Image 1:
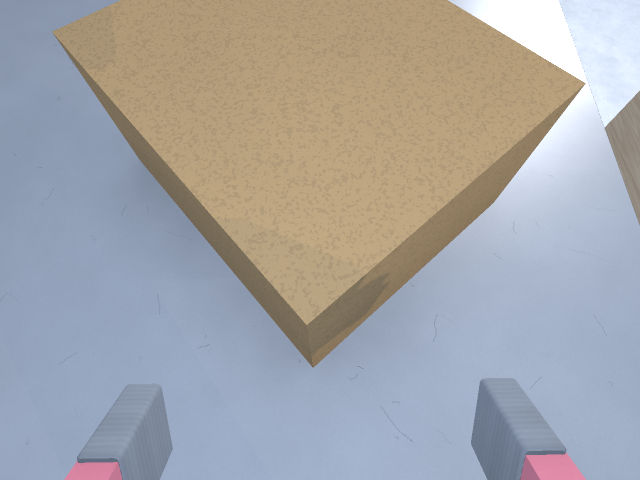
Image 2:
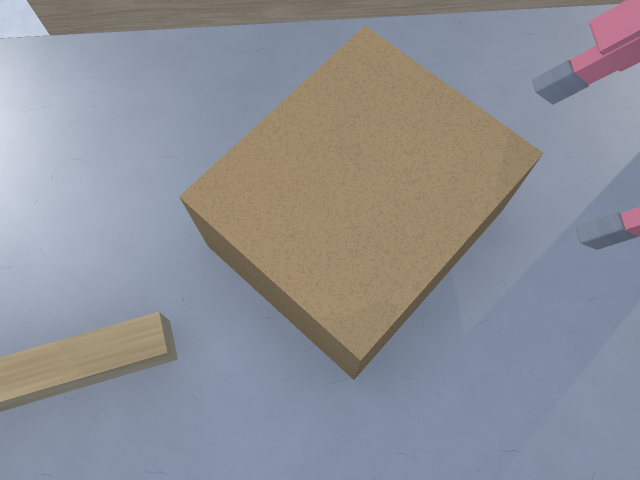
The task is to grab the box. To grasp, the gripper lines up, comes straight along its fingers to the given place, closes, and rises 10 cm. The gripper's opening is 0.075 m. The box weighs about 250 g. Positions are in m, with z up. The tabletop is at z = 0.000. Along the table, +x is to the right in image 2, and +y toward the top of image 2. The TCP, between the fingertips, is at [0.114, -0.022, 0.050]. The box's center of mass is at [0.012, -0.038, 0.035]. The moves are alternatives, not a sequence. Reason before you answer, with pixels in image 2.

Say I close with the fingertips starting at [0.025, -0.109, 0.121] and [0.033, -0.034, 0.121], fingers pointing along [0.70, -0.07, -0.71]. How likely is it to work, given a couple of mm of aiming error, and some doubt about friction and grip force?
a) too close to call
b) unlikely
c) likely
Open fingertips: [415, 290] and [425, 104]
Their height above the table: 0.121 m
Way in: clear.
Between the pads: nothing. They close 0.065 m to the side of it.
Answer: b

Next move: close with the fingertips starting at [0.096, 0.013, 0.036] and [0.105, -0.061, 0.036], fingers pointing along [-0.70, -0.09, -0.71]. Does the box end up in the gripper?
Open fingertips: [510, 116] and [545, 244]
Their height above the table: 0.036 m
Way in: clear.
The fingers overlap it by 0.003 m from their tips.
They meet a corner or a slope.
That's too steep for friction to hold.
Answer: No.

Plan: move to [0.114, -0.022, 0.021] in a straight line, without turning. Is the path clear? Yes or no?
Path of the gripper's tip: [563, 162] to [543, 187]
Height above the table: 0.050 m to 0.021 m
Nothing is in the way.
Answer: Yes
